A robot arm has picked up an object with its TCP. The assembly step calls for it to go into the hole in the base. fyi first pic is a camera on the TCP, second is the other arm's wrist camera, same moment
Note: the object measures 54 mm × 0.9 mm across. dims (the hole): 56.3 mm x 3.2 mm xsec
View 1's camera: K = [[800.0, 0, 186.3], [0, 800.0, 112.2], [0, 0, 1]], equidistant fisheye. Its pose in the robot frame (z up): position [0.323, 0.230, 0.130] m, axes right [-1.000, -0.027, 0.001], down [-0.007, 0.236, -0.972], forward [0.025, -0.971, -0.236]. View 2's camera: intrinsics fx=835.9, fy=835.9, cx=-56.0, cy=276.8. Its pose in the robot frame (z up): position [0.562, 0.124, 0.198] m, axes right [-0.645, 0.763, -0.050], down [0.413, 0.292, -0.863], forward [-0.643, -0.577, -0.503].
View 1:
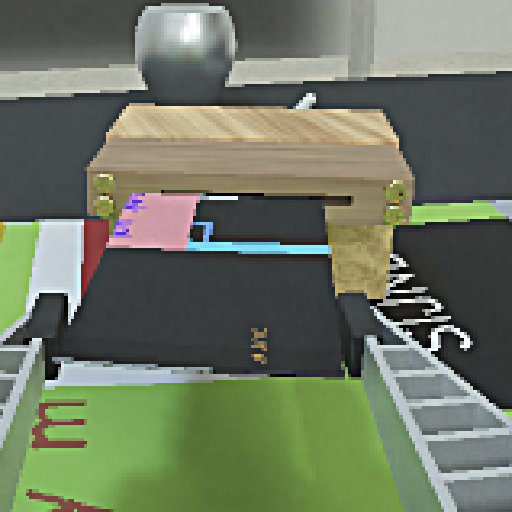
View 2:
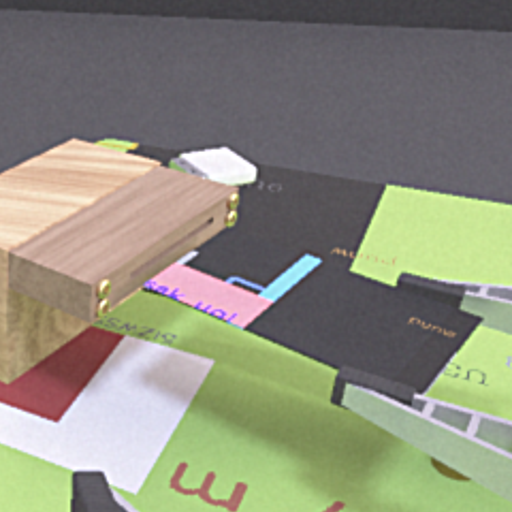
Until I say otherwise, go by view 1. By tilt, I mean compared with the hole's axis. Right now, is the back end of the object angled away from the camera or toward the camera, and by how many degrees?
Away from the camera, 2 degrees

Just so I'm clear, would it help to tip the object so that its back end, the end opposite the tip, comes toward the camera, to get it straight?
Yes

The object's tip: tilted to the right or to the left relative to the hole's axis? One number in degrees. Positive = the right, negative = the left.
0

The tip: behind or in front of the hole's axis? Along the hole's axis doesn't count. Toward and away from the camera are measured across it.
in front

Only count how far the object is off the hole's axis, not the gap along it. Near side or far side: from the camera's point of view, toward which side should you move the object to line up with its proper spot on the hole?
Far side
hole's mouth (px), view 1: (256, 198)
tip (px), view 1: (226, 197)
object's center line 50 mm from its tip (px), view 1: (212, 280)
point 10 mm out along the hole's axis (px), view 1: (255, 210)
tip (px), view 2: (187, 255)
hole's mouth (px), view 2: (173, 247)
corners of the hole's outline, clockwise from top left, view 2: (130, 273), (213, 216), (212, 223), (129, 281)
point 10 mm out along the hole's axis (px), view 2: (198, 255)
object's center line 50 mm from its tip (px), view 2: (328, 310)
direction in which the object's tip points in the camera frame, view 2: [-0.71, -0.36, 0.61]
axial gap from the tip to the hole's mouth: 9.9 mm
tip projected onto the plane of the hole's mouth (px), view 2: (162, 246)
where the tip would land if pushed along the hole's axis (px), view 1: (228, 186)

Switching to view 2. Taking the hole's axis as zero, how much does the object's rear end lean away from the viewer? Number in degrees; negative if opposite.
1
